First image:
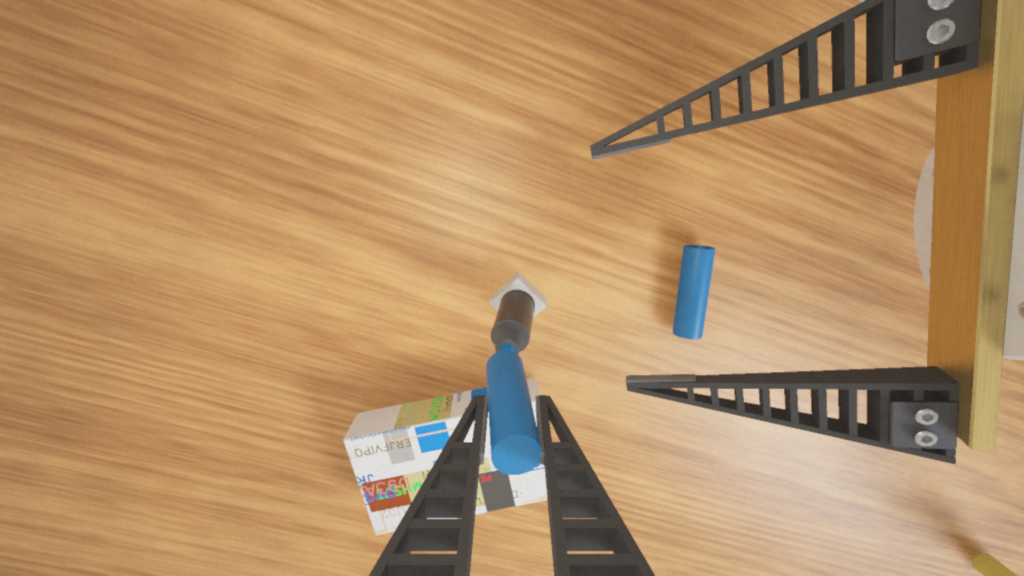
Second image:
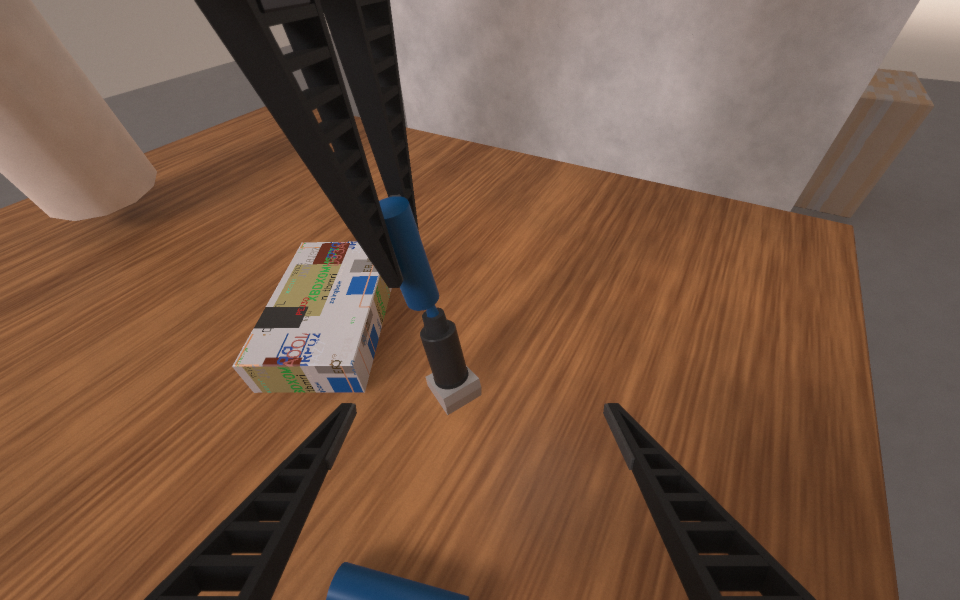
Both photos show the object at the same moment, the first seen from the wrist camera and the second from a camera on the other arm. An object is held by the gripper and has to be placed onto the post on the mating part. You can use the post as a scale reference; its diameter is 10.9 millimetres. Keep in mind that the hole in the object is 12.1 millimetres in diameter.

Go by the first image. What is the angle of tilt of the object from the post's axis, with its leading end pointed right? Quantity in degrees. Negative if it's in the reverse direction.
-11
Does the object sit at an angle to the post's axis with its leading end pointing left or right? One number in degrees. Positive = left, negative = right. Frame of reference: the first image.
11
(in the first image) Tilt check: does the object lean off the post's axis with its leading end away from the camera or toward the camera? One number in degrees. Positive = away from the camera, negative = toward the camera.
6
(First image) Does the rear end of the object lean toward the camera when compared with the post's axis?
Yes
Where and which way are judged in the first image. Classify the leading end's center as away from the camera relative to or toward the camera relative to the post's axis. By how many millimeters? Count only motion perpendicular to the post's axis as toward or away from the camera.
Away, 2.4 mm
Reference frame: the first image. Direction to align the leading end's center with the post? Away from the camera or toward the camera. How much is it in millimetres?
Toward, 2.4 mm
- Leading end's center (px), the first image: [504, 366]
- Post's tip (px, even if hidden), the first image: [505, 357]
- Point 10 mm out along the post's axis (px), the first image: [501, 373]
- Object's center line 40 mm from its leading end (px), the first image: [514, 441]
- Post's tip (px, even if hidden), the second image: [429, 303]
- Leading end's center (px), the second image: [423, 299]
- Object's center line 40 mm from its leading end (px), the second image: [393, 221]
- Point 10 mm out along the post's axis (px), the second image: [423, 283]
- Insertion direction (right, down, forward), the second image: [0.18, 0.83, 0.52]
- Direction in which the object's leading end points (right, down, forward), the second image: [0.16, 0.70, 0.70]
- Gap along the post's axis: 2.3 mm
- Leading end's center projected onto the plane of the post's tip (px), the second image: [424, 303]
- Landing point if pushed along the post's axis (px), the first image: [505, 362]
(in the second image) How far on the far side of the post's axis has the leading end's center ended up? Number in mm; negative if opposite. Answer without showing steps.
1.2
